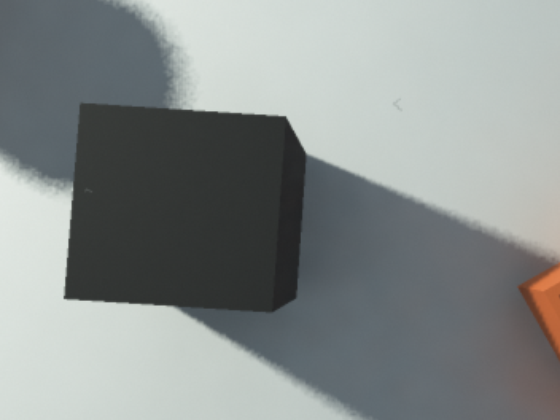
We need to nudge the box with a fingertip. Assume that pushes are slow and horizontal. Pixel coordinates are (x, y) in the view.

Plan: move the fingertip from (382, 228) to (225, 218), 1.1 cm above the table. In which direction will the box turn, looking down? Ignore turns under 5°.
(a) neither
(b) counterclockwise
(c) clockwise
a
